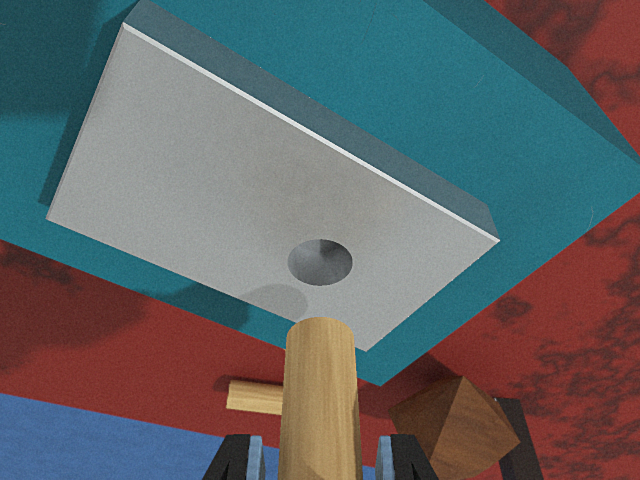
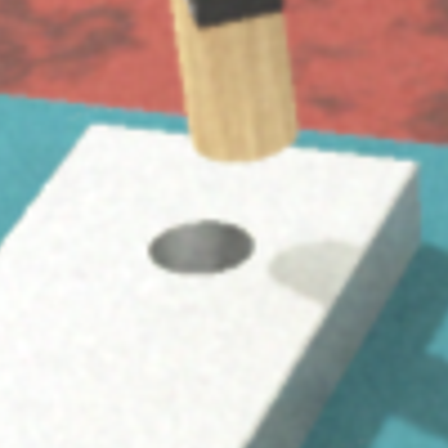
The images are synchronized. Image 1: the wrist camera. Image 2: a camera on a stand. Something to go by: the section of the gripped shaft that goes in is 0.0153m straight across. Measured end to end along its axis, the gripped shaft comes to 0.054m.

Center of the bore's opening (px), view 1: (320, 263)
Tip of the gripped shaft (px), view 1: (320, 339)
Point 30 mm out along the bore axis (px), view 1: (319, 370)
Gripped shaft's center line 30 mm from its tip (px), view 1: (320, 468)
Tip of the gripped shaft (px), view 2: (244, 136)
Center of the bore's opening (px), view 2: (202, 247)
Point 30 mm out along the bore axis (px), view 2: (187, 66)
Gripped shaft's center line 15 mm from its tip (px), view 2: (232, 45)
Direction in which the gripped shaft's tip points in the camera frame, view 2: [0.07, 0.87, 0.50]
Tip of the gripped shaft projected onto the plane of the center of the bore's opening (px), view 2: (252, 238)
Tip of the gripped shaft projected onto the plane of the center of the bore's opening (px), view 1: (320, 284)
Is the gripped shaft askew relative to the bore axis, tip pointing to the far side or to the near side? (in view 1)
Far side
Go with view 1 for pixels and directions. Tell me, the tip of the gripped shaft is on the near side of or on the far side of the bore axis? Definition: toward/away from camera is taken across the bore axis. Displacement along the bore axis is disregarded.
Far side
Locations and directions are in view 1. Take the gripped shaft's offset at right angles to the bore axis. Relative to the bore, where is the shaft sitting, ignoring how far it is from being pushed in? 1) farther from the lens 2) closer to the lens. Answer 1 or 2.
1
